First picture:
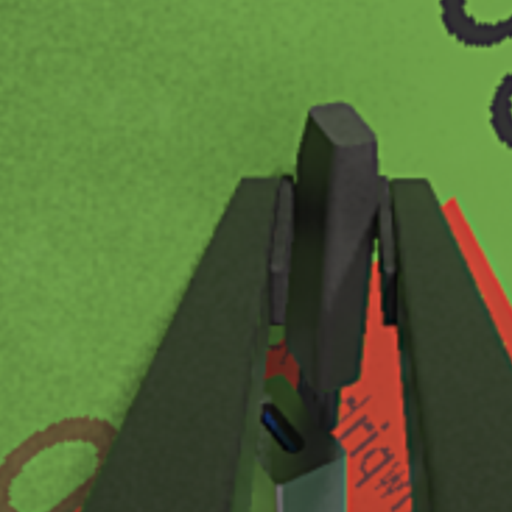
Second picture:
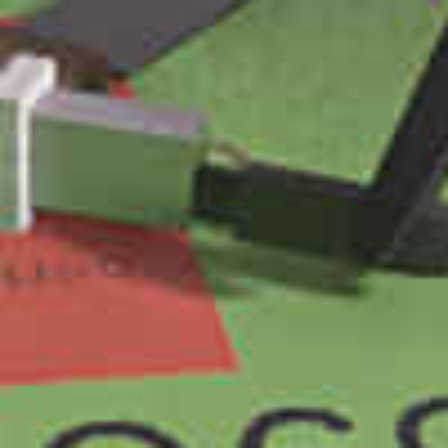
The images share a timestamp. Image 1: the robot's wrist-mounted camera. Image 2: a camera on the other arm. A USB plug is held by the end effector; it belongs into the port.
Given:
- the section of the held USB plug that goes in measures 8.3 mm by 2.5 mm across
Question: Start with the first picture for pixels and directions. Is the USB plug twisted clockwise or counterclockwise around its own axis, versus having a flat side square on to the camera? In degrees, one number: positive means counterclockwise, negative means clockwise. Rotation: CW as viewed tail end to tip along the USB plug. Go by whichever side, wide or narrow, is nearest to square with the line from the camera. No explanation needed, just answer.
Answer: 27
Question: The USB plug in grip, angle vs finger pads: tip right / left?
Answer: left
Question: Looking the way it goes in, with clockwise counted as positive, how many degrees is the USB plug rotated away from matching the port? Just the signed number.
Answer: +8
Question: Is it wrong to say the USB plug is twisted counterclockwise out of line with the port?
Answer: Yes
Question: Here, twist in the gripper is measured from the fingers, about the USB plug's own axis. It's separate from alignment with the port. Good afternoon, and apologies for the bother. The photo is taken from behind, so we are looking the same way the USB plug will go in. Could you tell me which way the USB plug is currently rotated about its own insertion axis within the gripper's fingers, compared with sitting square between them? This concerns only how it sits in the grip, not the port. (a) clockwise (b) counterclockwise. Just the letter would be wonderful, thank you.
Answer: b
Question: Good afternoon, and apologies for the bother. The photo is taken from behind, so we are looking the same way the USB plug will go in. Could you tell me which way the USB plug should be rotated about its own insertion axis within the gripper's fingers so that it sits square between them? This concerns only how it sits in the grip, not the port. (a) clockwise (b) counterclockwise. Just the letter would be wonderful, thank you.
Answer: a
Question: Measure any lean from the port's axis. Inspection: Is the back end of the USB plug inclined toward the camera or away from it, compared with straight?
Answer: The back end is inclined 2° away from the camera.
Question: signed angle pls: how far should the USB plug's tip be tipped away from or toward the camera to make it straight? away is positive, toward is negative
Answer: +2°
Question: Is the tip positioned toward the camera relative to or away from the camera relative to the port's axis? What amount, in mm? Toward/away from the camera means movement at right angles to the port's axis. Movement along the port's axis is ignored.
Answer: away, 2.5 mm
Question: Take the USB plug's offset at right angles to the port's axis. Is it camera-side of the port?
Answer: No.
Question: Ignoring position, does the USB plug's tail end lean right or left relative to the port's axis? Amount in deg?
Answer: right, 4°
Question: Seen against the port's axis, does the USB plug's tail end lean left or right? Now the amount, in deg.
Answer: right, 4°
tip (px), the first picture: [317, 408]
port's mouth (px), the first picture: [279, 427]
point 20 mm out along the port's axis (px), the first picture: [275, 289]
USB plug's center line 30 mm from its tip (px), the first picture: [336, 189]
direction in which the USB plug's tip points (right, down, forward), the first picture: [-0.06, 0.88, 0.46]
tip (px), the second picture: [193, 189]
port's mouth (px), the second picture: [200, 173]
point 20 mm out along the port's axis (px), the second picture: [341, 195]
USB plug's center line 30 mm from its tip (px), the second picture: [407, 233]
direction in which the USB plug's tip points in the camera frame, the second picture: [-0.94, -0.22, 0.26]
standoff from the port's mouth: 0.3 mm
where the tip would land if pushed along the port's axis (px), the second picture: [191, 188]
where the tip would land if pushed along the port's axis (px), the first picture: [317, 410]
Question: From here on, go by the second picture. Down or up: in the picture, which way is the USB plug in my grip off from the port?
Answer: down
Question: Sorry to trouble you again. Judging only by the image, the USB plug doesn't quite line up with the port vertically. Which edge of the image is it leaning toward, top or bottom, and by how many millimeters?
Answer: Bottom, 2.4 mm
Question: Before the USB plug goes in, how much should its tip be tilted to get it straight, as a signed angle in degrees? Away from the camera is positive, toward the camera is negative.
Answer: -5°
